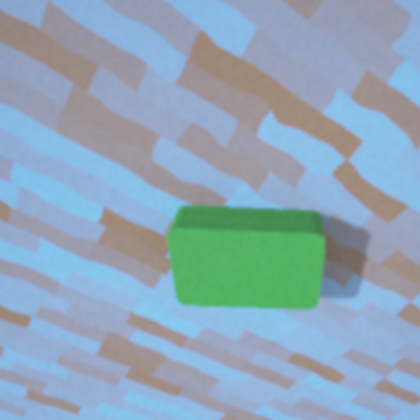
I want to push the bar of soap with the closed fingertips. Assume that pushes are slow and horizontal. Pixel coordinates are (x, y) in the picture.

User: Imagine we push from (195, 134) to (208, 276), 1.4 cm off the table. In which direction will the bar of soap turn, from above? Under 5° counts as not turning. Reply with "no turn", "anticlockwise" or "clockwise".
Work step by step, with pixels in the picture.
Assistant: In the picture, it goes mostly down.
The center of mass is at (248, 259).
The push's line passes left of the center of mass.
Pushing down, left of the center of mass, turns it counterclockwise.
Answer: anticlockwise
